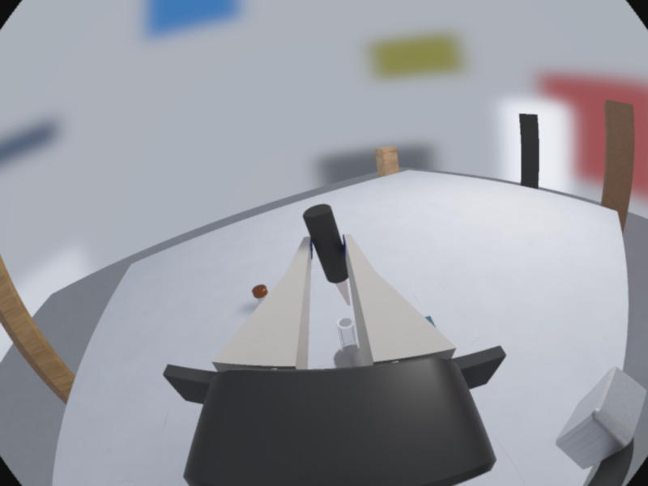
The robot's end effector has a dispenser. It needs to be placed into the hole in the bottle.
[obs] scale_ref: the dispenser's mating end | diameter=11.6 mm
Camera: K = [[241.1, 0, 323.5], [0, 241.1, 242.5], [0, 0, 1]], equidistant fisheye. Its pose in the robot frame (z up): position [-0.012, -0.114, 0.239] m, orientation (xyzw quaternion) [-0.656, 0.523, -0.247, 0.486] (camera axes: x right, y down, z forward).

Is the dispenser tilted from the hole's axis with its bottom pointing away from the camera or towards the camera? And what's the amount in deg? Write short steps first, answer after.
If it were straight, the dispenser would be seen about 50° from end-on
It's seen about 43° from end-on
Its back end leans 50 - 43 = 7° towards the camera, so its bottom points away from the camera
=> 7 degrees away

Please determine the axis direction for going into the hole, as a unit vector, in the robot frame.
[0.00, 0.00, -1.00]

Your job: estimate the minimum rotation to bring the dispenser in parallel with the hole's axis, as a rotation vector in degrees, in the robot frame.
[3, 9, 0]

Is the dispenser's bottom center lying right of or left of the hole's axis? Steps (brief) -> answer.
Bottom at (349,304), hole at (345,322)
Gap along the axis ≈ 20.7 mm
Pushed straight in, it lands at (351,321)
Its miss has a component of 6.4 px right
Scale that way ≈ 1.07 px/mm
Offset = 6.4 / 1.07 = 6.0 mm
=> right

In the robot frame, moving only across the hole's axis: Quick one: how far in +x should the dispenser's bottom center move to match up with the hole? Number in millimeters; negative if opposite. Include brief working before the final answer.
Move right ≈ -6.0 mm, along [0.37, -0.93, 0.00]
Move away from the camera ≈ 0.1 mm, along [0.93, 0.37, 0.00]
x: -6.0 × 0.37 + 0.1 × 0.93 = -2.1 mm
=> -2.1

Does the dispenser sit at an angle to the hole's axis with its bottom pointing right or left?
right

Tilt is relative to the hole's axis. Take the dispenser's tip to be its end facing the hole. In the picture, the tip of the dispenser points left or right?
right

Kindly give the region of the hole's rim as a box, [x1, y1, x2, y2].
[339, 318, 351, 326]

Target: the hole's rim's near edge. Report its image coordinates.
(346,326)

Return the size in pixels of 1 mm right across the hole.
1.1

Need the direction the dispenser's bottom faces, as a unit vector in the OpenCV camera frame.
[0.29, 0.81, 0.51]
